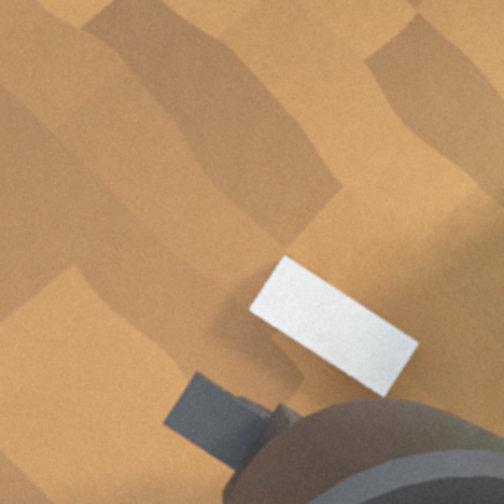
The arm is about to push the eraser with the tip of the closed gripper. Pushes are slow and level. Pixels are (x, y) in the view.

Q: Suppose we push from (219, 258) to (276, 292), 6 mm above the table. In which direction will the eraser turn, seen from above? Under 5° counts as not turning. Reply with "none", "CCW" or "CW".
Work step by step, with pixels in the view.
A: In the view, it goes mostly right.
The center of mass is at (332, 326).
The push's line passes through the center of mass.
Pushing right, through the center of mass, slides it with almost no turn.
Answer: none
